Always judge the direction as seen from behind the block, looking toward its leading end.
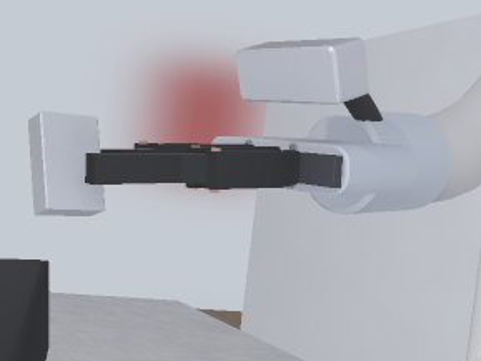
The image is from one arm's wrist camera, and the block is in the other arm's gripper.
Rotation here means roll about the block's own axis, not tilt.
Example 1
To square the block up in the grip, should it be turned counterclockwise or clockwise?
counterclockwise
